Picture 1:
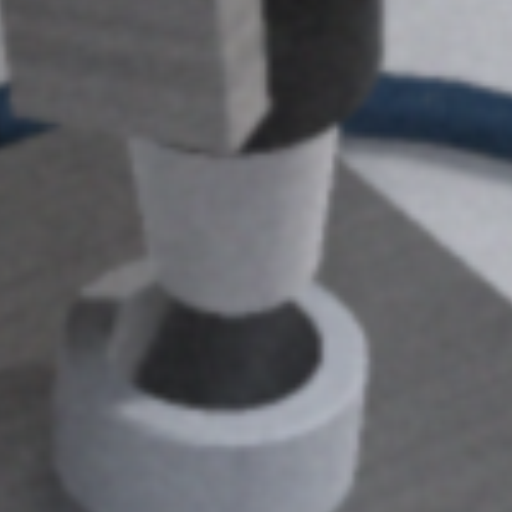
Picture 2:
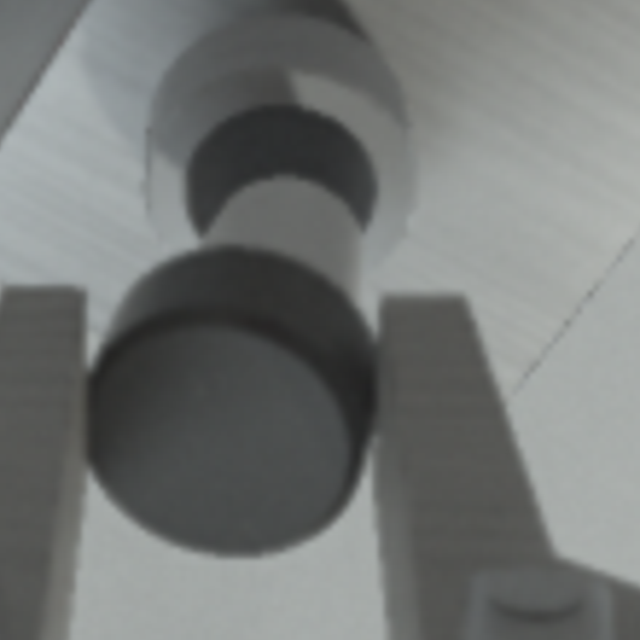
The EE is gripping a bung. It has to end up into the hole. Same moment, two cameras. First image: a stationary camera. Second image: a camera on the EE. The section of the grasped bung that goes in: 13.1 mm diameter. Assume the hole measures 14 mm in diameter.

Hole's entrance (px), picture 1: (213, 342)
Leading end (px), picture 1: (234, 252)
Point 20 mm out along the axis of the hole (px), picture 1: (237, 85)
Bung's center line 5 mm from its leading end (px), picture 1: (233, 196)
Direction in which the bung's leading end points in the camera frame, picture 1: [-0.04, 0.68, 0.73]
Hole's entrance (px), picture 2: (280, 191)
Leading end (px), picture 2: (289, 246)
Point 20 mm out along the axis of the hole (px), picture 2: (282, 333)
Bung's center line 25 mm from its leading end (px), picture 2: (222, 429)
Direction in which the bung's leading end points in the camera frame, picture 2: [0.20, -0.48, 0.85]
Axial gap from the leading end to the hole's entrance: 0.7 cm
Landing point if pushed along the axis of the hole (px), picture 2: (287, 199)
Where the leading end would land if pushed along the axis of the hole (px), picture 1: (226, 339)
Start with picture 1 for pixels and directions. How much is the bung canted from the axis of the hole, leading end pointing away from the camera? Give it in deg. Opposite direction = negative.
+9
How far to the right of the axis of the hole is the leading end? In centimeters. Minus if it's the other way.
+0.1
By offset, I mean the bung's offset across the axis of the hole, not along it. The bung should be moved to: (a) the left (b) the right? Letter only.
a
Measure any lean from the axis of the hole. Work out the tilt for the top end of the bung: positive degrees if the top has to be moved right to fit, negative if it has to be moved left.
+4°
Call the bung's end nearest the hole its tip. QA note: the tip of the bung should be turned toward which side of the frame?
Left
